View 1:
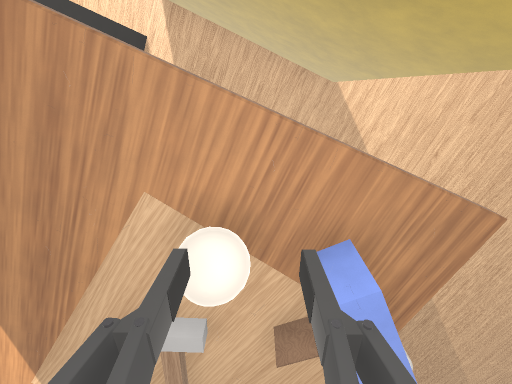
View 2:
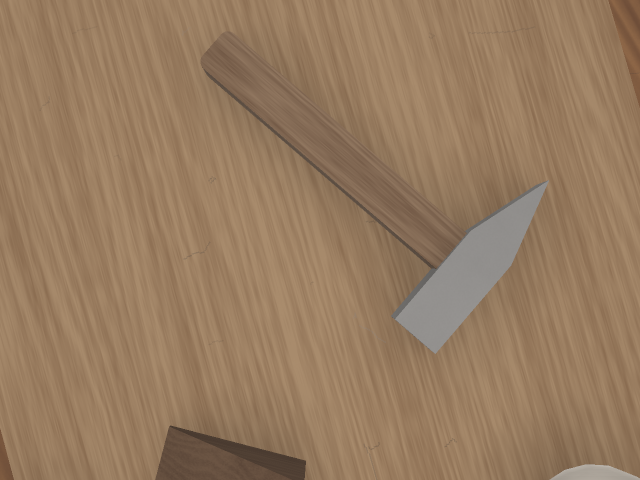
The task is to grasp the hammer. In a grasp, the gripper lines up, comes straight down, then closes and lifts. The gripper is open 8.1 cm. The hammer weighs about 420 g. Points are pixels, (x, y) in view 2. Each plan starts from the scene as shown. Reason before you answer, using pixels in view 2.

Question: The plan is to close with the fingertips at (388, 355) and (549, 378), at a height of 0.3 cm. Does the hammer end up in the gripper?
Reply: Way in: clear.
The fingers overlap it by 2.2 cm from their tips.
They only catch its edge, so the first finger pushes it aside.
Answer: No

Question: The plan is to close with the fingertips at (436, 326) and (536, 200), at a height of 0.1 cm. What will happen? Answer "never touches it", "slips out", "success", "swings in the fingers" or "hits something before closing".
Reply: Way in: a finger hits the hammer at (543, 192).
Answer: hits something before closing
